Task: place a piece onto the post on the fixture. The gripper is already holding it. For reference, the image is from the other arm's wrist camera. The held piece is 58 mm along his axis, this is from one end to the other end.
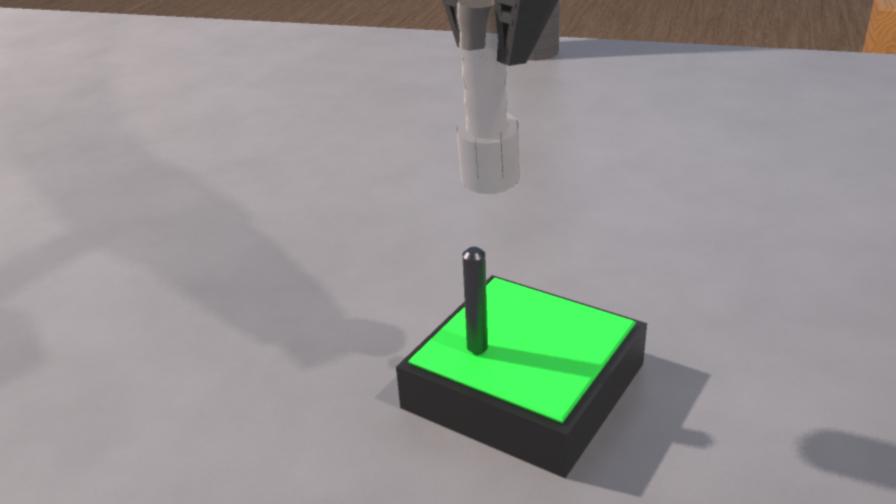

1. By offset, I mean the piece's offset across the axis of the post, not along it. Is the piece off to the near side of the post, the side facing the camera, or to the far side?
far
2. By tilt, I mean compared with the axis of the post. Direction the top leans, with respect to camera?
Toward the camera.
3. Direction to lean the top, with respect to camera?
Away from the camera.
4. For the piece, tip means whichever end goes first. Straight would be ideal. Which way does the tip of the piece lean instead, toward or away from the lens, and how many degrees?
Away from the lens, 9°
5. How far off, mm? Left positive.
-6 mm
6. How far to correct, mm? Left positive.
6 mm
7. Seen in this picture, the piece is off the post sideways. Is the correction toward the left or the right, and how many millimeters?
Toward the left, 6 mm
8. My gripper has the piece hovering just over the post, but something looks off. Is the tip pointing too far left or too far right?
Too far right.
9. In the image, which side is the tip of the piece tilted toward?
Right
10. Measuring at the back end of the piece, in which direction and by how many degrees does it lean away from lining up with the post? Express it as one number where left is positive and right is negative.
+2°
